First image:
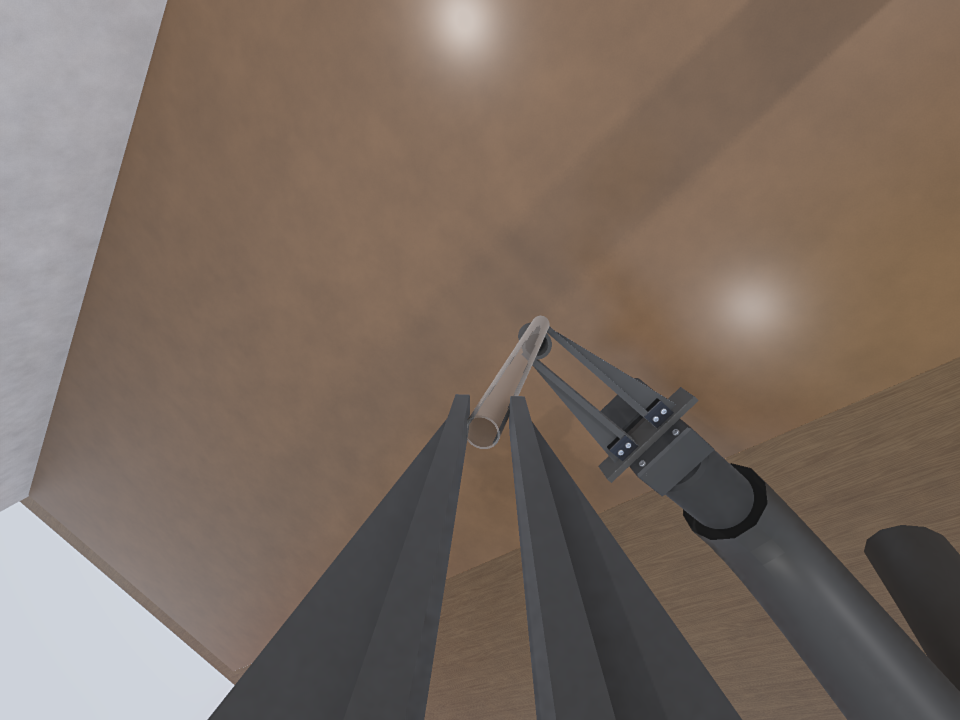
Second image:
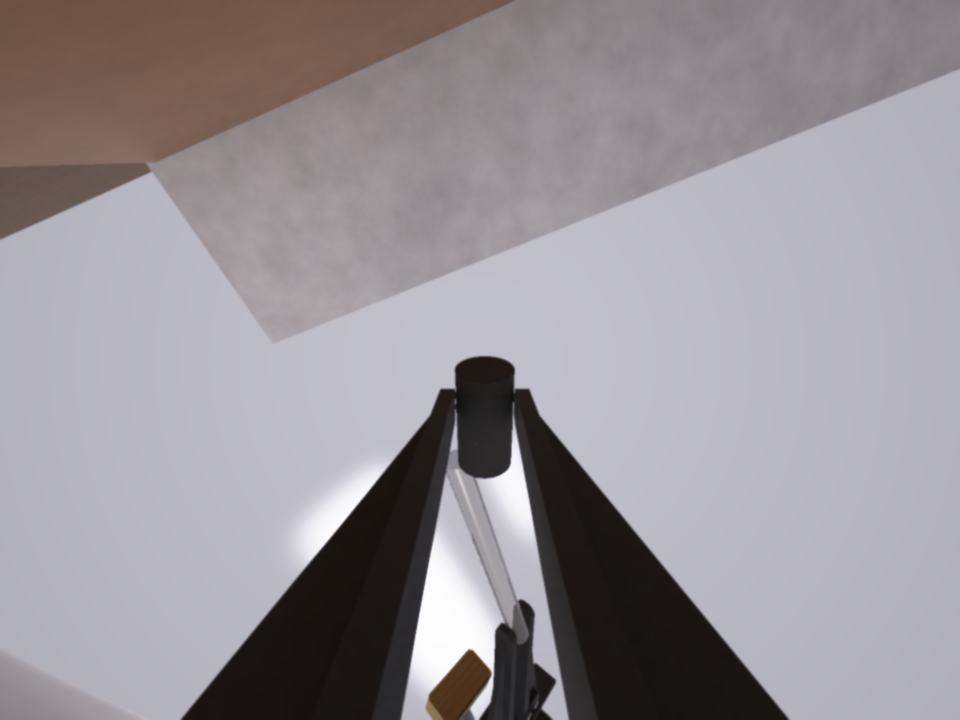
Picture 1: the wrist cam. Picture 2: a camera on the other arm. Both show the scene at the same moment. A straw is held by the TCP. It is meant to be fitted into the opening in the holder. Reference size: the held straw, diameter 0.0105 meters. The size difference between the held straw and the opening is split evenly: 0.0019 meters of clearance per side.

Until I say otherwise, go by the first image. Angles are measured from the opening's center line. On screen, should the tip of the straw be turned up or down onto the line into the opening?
down

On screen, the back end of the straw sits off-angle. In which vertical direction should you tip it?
Up

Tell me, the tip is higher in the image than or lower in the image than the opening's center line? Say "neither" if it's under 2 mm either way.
higher

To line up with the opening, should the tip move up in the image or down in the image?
down
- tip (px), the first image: (540, 324)
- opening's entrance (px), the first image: (536, 344)
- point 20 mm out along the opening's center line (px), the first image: (540, 351)
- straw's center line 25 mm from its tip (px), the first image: (535, 334)
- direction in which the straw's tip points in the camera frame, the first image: [0.26, -0.30, 0.92]
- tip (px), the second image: (455, 459)
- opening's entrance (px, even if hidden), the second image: (484, 460)
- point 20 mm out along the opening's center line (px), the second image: (484, 502)
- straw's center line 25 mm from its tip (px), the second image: (470, 501)
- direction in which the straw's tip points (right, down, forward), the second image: [-0.22, -0.83, -0.52]
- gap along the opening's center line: 6 mm
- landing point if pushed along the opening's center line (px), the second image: (454, 445)
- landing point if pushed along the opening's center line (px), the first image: (539, 322)

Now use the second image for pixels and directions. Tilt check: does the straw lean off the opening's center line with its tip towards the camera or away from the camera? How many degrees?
6 degrees towards

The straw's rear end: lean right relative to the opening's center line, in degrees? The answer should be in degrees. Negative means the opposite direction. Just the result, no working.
13
